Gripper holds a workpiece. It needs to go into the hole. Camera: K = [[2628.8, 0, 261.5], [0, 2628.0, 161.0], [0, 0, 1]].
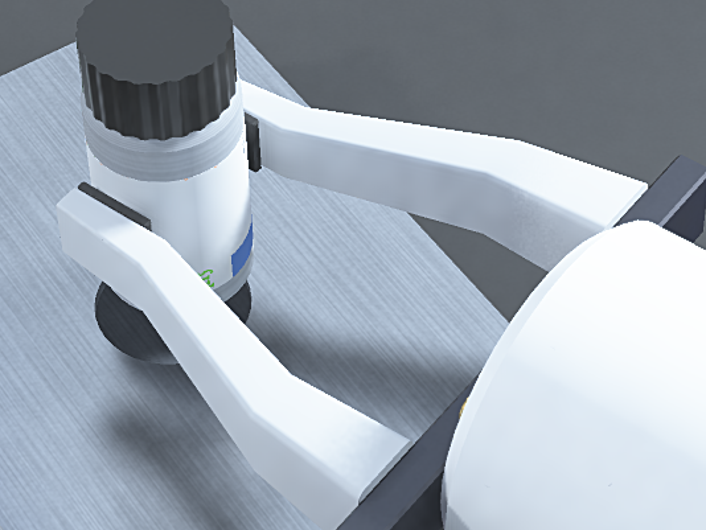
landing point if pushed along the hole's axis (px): (182, 292)
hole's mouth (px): (173, 302)
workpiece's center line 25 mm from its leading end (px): (168, 162)
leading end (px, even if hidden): (179, 265)
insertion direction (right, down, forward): [0.05, 0.68, 0.73]
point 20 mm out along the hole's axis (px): (164, 222)
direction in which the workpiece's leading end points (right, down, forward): [0.05, 0.68, 0.73]
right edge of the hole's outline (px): (251, 293)

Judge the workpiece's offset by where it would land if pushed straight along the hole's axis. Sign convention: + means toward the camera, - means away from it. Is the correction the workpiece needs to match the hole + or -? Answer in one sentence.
The correction is +.

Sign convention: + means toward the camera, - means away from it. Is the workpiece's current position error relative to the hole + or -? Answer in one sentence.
The error is -.
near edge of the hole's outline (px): (179, 363)
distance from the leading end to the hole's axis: 0.0025 m
